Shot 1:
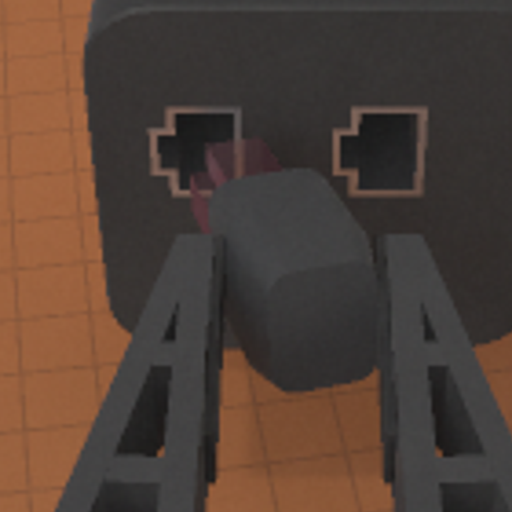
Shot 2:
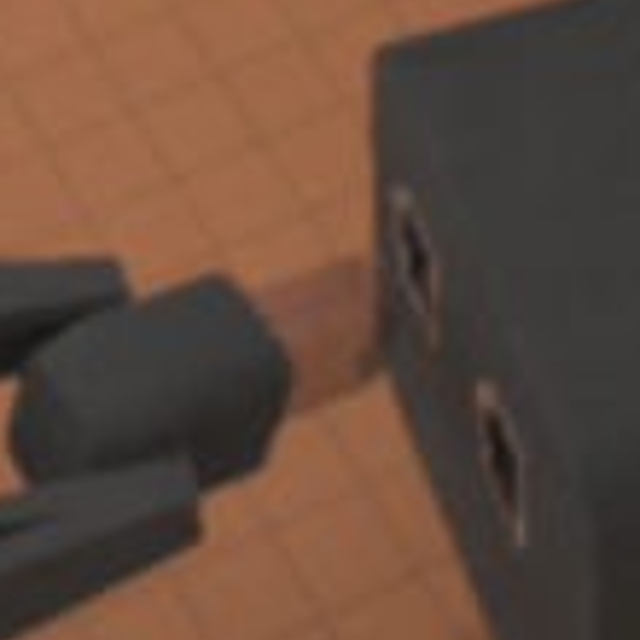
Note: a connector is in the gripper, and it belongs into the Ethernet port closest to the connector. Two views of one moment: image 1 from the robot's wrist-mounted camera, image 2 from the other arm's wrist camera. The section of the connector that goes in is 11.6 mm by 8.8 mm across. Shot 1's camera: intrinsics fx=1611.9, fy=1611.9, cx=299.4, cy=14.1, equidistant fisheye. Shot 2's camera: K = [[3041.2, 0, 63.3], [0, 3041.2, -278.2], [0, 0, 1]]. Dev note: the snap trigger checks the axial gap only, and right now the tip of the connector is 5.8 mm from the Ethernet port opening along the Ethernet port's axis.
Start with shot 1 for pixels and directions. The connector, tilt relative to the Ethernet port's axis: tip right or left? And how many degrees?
15° left
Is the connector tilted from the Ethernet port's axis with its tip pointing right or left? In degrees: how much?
15° left
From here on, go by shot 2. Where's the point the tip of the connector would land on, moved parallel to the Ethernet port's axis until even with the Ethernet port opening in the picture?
[433, 299]
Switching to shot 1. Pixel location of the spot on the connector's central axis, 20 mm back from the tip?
[282, 259]
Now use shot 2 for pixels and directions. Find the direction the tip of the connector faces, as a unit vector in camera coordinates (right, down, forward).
[0.83, -0.21, 0.51]
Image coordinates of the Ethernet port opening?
[419, 266]
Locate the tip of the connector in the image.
[373, 316]
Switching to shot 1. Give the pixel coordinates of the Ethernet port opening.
[205, 152]
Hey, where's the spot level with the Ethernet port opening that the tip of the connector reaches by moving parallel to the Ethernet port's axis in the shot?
[237, 153]
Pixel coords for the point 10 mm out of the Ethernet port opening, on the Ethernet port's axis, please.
[201, 208]
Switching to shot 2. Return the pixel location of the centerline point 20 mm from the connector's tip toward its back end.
[195, 387]
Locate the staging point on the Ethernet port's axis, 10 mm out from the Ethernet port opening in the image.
[315, 295]
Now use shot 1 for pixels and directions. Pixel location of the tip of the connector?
[235, 184]
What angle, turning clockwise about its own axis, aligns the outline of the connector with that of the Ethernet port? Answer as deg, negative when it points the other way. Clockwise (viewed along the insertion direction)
0
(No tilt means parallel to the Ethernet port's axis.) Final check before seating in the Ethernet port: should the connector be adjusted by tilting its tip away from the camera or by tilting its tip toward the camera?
It should be adjusted by tilting its tip 18° toward the camera.
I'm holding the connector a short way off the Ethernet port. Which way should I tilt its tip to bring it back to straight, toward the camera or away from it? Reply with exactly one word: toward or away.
toward
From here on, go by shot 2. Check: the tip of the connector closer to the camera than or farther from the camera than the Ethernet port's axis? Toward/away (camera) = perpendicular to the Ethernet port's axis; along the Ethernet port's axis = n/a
closer
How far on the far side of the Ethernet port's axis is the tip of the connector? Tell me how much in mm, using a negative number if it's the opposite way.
-2.0
